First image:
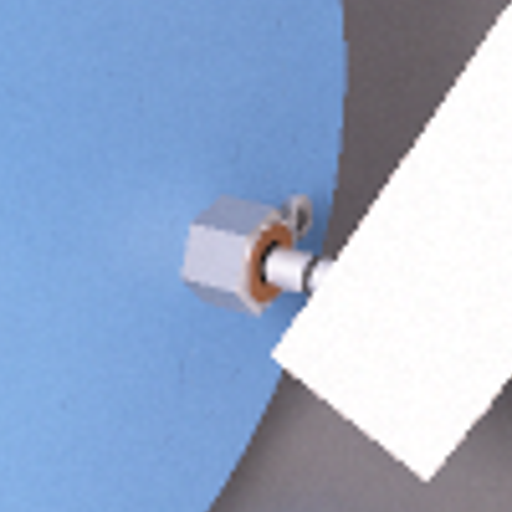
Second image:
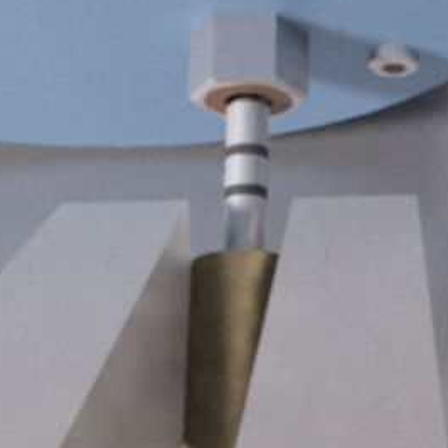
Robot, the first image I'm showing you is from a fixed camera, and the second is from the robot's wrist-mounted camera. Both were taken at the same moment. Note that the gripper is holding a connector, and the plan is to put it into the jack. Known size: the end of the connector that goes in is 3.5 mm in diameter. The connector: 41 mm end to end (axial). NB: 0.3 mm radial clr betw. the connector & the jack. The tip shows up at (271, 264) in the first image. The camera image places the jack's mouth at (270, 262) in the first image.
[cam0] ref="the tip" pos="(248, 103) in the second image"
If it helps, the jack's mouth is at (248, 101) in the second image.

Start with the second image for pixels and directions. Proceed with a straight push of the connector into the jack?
Yes. It's lined up and straight, so push it straight in.
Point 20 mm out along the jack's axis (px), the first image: (464, 311)
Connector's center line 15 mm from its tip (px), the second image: (243, 275)
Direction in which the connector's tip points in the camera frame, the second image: [-0.04, -0.93, 0.37]
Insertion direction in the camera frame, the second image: [-0.05, -0.93, 0.37]
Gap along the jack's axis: 0.2 mm
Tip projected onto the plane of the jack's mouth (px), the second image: (248, 101)
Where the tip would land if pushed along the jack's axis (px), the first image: (270, 264)
